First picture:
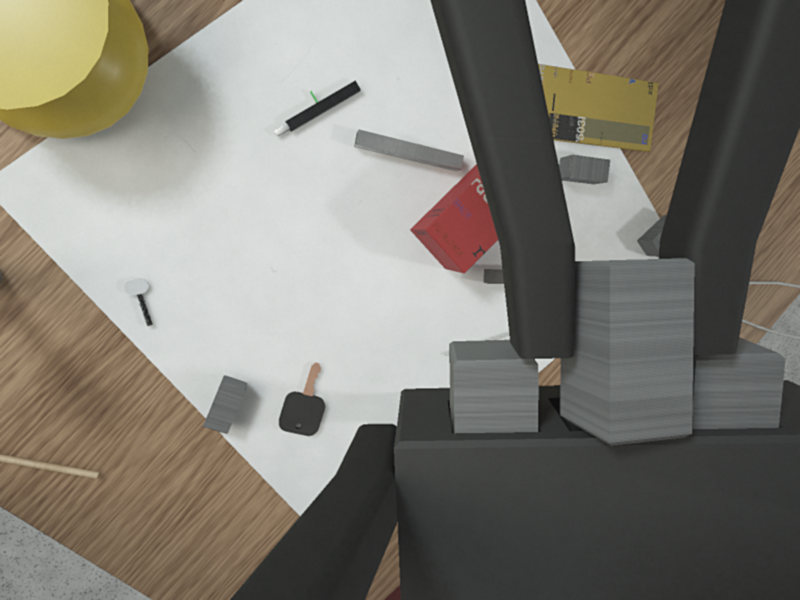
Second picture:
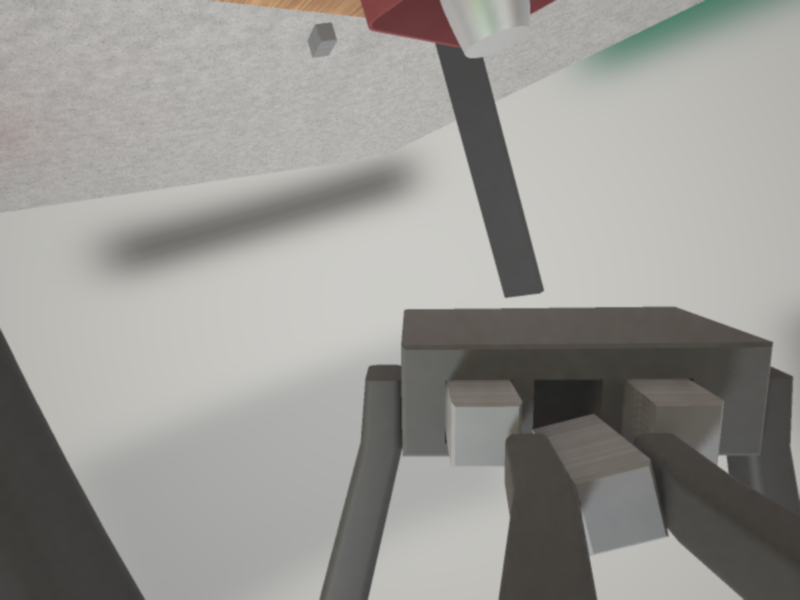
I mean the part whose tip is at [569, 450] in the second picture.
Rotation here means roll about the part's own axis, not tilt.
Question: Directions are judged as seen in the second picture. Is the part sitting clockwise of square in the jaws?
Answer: No

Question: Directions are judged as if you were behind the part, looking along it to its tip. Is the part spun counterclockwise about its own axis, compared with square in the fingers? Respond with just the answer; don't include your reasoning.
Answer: Yes

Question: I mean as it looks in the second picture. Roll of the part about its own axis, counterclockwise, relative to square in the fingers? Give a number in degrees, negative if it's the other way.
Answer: 14
